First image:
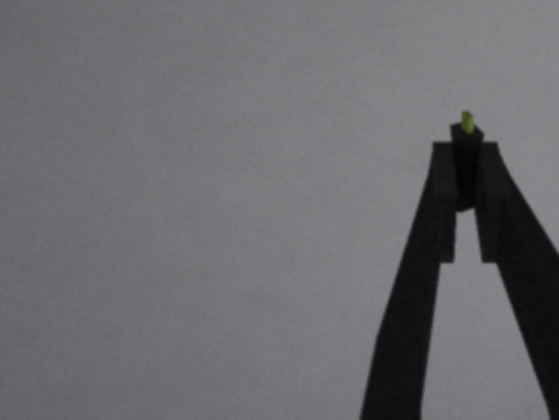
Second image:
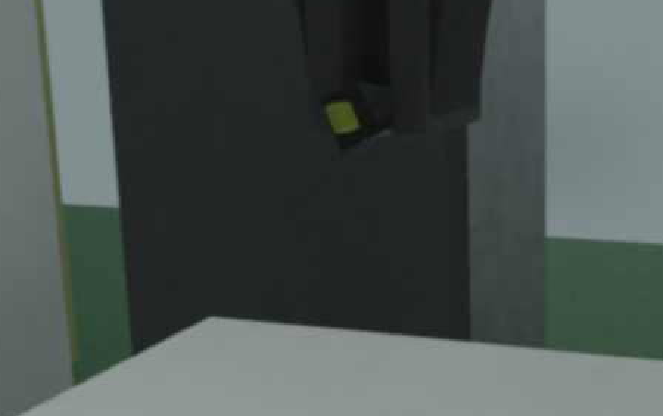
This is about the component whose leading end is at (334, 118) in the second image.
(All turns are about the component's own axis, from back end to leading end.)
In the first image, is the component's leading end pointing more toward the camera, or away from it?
toward
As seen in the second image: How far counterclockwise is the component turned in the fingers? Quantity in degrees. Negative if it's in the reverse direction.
25
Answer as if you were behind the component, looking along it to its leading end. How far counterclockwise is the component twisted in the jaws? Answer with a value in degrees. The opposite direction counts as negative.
-25
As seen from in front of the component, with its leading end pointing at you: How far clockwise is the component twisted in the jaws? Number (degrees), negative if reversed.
-25
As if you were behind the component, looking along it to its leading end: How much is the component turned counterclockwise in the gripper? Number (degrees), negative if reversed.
-25
